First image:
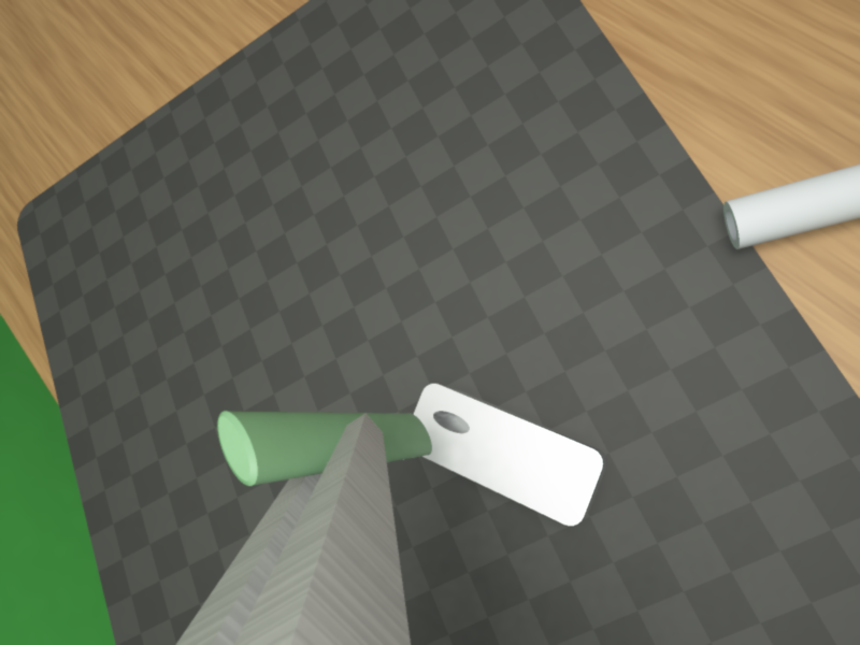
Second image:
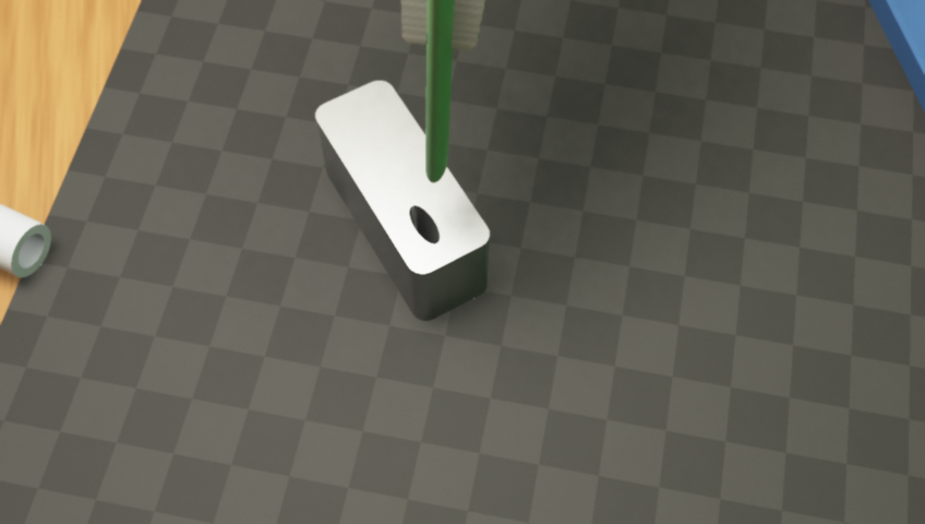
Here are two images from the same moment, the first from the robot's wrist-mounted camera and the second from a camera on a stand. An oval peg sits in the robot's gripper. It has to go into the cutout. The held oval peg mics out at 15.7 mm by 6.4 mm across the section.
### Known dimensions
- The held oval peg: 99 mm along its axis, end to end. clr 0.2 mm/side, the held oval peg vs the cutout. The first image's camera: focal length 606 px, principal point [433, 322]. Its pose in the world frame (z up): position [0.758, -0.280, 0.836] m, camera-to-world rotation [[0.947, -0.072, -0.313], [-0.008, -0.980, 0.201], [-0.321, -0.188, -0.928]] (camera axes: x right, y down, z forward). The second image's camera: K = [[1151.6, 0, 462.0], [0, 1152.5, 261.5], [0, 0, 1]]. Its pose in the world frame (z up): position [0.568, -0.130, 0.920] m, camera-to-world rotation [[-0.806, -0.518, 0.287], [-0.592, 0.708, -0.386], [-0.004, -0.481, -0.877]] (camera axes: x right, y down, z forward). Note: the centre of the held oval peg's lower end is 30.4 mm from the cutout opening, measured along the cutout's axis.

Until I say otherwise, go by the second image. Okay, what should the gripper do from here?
Swing the oval peg's tail end 2° left, pivoting on its tip. Turn it 37° counterclockwise, as seen from its tail end. Shift the oval peg 4.7 mm left and 2.6 mm toward the camera. Then guide it straight in.
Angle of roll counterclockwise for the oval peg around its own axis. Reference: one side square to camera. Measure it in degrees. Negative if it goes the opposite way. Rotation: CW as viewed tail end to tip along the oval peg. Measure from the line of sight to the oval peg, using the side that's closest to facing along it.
-7
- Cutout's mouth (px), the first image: [451, 422]
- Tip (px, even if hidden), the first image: [419, 433]
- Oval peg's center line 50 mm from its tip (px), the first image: [352, 439]
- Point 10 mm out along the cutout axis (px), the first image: [443, 421]
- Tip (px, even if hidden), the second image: [436, 162]
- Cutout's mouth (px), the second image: [424, 224]
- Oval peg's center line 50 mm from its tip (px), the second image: [439, 49]
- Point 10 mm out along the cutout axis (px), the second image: [423, 207]
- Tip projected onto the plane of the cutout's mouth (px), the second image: [438, 216]
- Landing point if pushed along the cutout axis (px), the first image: [446, 435]
